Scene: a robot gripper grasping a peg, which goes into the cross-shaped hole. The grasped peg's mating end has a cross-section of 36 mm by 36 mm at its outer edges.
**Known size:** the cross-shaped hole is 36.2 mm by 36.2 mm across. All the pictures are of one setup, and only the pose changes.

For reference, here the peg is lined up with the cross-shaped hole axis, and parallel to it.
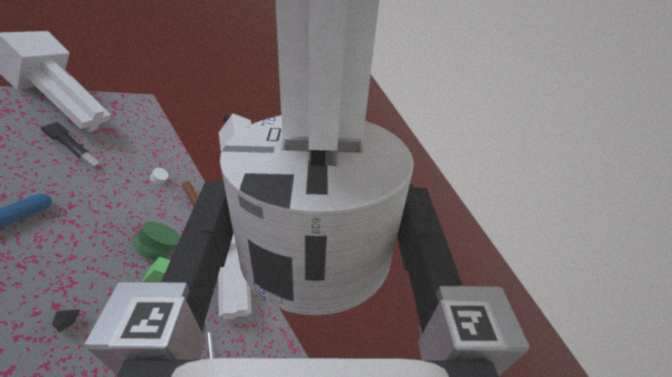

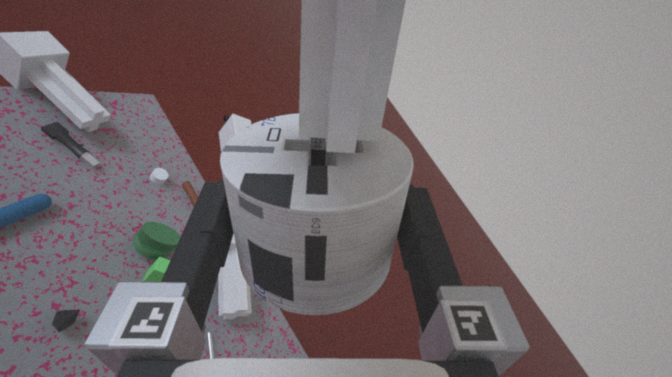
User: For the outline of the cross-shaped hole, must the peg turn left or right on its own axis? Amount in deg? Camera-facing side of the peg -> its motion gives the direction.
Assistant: 1° left
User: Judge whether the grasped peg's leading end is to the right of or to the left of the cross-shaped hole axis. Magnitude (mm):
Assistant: 7.1 mm right

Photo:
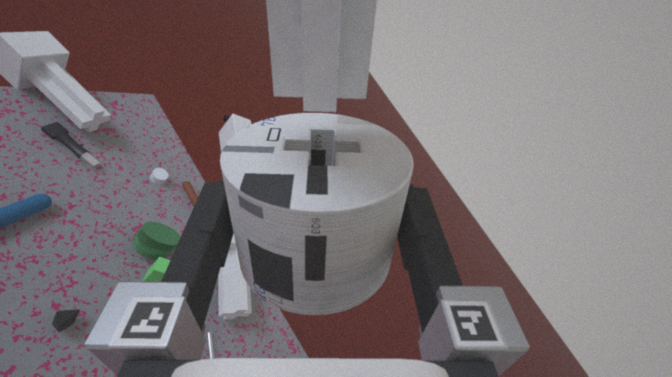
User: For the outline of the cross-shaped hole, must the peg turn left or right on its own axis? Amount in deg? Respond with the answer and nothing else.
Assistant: 0°
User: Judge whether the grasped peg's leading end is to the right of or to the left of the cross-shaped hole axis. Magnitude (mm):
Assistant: 1.7 mm left

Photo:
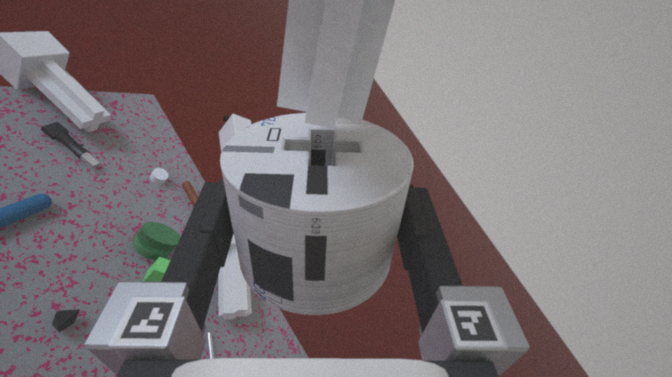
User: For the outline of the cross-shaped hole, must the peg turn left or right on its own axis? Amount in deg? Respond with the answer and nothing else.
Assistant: 0°
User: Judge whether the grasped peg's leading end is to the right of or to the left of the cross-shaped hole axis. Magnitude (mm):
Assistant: 1.6 mm left

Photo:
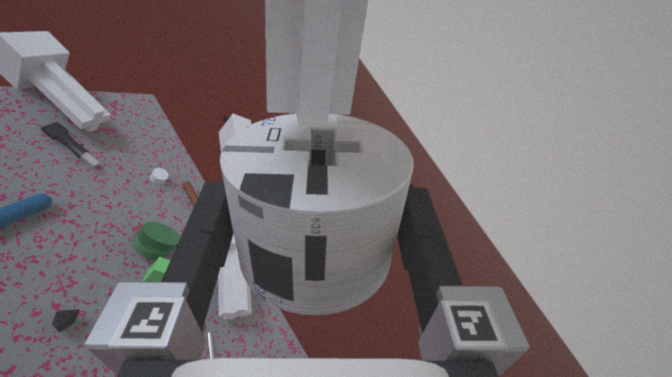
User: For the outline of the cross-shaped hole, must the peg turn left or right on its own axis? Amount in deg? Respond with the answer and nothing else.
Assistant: 9° left
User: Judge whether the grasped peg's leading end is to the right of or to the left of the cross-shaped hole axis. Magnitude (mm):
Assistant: 6.9 mm left

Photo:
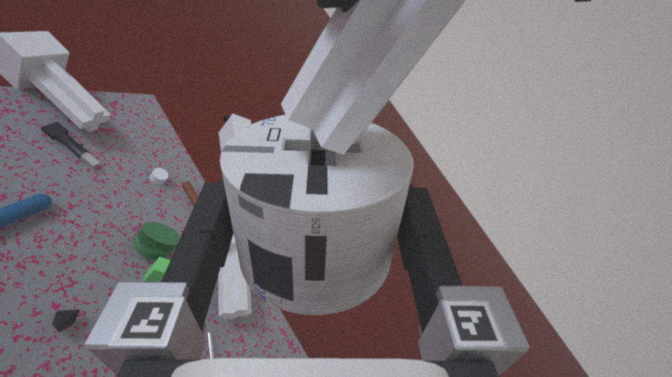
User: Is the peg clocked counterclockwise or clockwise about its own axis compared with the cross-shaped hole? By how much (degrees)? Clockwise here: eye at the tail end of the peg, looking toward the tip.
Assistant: 21° counterclockwise
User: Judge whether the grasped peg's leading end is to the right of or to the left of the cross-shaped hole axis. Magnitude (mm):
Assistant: 1.6 mm left

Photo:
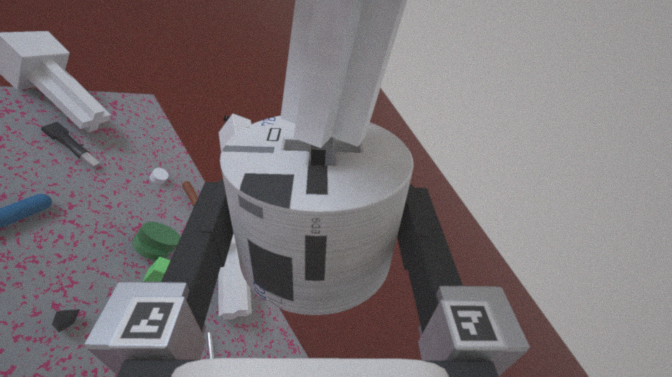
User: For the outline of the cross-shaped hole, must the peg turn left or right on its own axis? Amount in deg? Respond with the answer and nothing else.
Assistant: 22° right
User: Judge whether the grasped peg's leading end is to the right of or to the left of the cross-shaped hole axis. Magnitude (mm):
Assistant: 0.2 mm right

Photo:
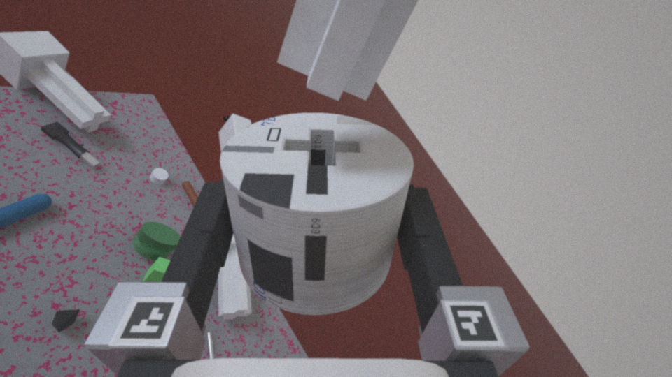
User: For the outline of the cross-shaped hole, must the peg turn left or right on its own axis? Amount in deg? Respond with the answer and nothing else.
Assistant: 1° right
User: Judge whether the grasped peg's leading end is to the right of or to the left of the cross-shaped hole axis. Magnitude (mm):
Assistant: 0.5 mm left
